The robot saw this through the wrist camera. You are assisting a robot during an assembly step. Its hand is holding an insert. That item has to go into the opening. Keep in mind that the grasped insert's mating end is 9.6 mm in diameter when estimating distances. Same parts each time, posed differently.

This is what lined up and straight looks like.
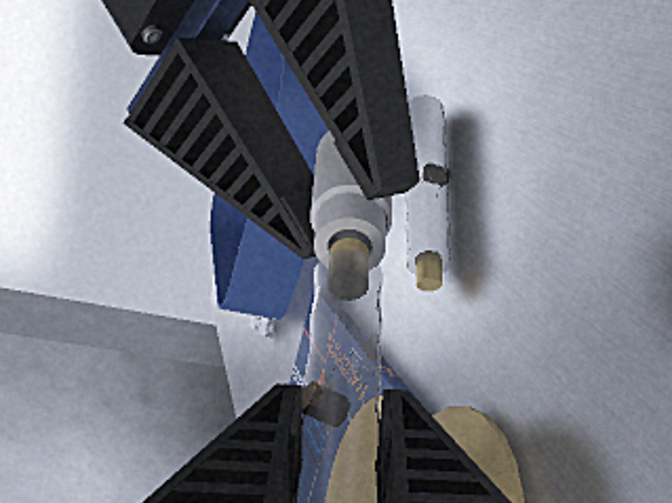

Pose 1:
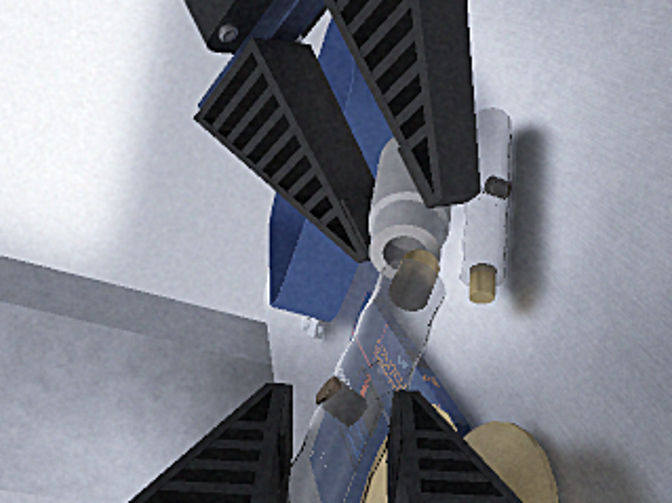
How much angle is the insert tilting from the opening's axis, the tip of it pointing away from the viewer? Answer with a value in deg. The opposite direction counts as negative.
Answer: 1

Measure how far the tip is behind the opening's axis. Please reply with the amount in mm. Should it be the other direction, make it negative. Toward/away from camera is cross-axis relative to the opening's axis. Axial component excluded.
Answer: 0.5

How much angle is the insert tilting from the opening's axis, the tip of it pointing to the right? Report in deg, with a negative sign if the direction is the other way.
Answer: 11
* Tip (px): (421, 265)

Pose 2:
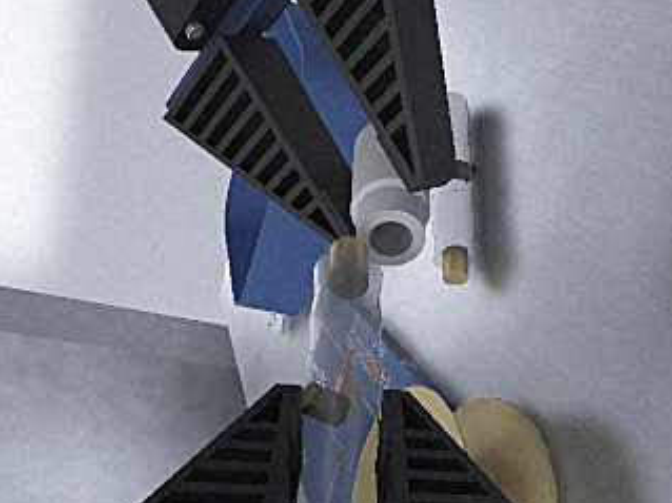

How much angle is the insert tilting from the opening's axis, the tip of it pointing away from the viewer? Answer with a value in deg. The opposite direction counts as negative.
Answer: 0

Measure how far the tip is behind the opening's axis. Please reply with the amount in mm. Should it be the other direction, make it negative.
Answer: -1.6

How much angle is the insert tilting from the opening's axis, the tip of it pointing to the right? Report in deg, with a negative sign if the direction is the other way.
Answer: 0
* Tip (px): (349, 251)

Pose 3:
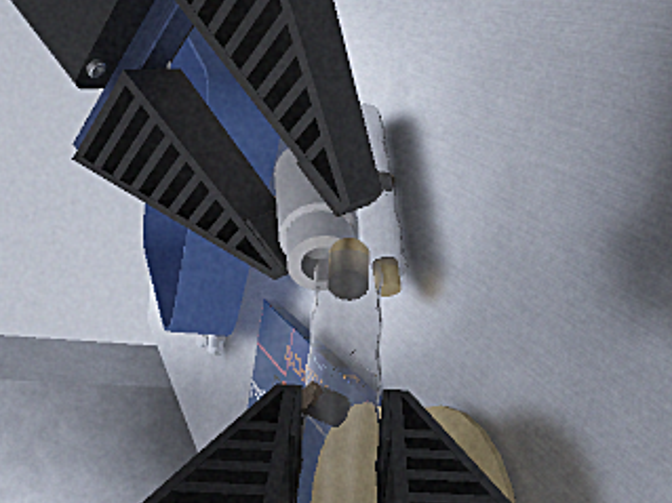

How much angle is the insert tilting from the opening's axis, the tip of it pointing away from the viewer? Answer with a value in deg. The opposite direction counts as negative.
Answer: 1

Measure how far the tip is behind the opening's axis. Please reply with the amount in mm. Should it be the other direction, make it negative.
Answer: -3.2

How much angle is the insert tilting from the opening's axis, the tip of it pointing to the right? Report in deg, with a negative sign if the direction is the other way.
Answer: 8
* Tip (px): (349, 252)

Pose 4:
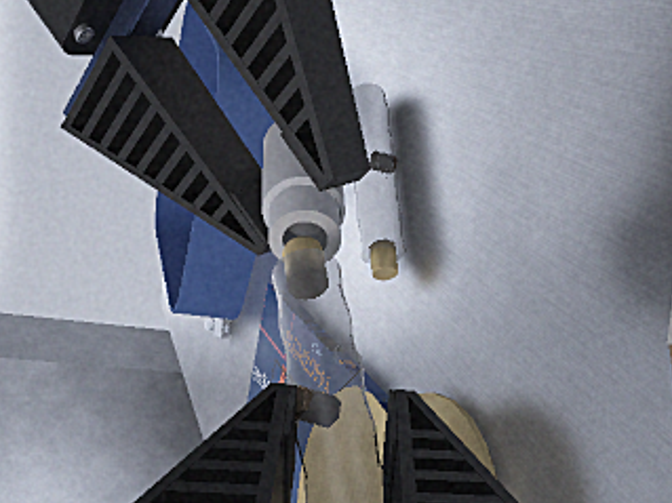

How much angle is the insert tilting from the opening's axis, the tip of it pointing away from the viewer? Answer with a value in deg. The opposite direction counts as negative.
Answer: 0

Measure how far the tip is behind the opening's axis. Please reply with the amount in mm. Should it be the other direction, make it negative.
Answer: 1.3

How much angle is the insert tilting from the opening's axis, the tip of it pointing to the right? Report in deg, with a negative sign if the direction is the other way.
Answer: -6
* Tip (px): (302, 251)

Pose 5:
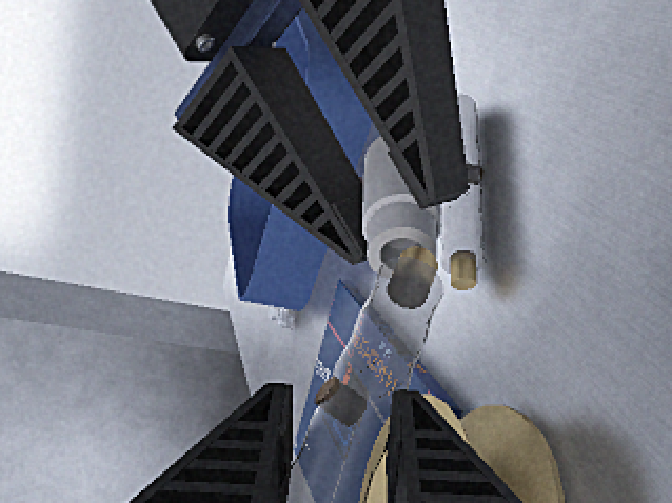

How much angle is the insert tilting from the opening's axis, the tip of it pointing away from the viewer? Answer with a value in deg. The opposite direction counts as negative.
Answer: 3

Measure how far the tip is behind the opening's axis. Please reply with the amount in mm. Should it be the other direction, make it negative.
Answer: -2.8

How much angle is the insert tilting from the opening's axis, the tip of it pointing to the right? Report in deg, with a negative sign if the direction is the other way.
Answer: 16
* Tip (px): (419, 262)

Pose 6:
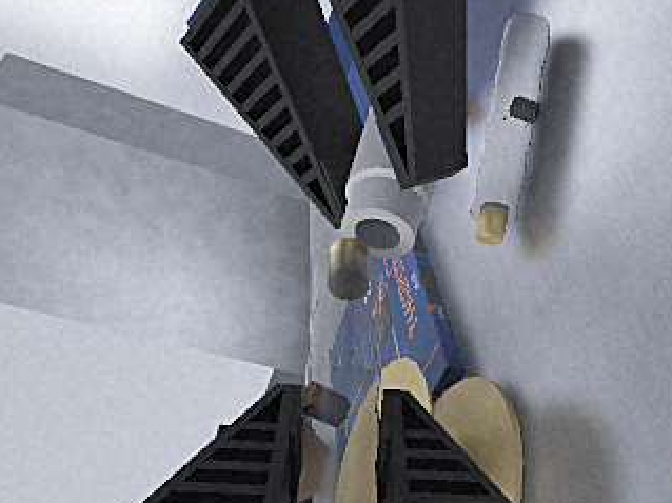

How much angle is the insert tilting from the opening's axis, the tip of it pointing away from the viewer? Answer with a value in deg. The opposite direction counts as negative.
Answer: 14

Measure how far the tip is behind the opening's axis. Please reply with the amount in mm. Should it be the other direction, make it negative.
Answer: 7.7

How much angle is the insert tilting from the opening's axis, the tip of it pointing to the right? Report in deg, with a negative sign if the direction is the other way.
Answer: -9
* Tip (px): (349, 252)

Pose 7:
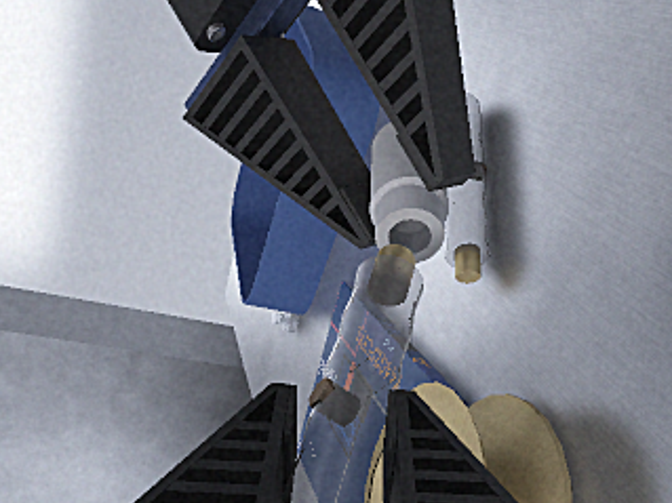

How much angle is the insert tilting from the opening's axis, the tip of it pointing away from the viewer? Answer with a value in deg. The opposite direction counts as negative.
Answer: 2

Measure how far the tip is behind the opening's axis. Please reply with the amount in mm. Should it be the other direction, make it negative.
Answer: -2.1

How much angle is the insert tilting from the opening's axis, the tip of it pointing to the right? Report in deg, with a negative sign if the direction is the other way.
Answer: 11
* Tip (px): (396, 259)
